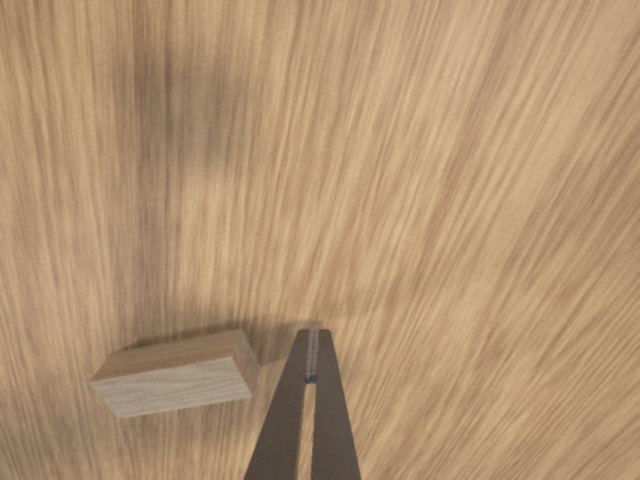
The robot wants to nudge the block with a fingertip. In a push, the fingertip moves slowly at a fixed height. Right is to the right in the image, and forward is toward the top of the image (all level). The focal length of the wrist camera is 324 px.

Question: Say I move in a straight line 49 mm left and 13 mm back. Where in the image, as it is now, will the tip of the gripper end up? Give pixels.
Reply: (210, 351)

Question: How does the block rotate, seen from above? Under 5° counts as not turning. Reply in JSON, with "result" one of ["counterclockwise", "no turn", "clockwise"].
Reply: {"result": "counterclockwise"}

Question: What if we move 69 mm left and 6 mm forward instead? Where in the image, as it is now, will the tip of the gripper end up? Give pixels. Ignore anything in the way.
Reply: (162, 318)
